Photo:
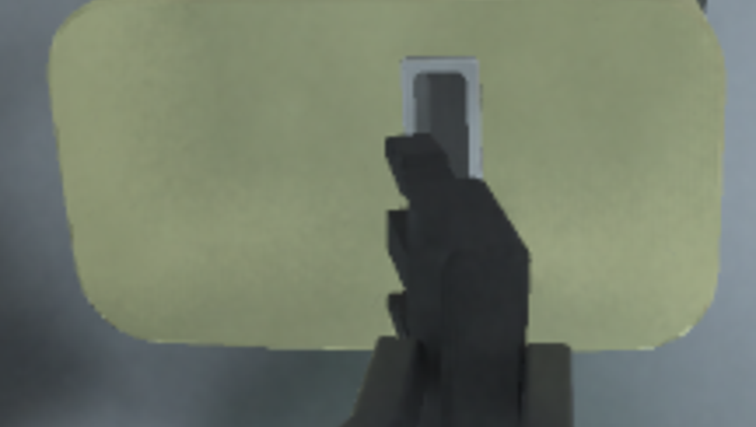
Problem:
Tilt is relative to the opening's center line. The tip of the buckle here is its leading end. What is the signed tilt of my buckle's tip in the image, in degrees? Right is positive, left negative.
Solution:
-22°
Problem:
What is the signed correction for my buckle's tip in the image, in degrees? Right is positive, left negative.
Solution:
22°
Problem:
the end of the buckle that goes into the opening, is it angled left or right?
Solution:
left
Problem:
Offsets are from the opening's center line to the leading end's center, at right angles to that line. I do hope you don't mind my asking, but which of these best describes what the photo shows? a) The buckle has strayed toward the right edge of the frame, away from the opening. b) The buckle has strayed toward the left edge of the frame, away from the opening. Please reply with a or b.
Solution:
b
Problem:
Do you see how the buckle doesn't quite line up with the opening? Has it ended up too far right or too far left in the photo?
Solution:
It's ended up too far left.
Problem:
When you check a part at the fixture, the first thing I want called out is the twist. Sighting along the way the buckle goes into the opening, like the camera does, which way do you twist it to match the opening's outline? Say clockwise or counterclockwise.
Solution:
counterclockwise
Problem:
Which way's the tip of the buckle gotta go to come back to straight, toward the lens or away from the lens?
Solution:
Away
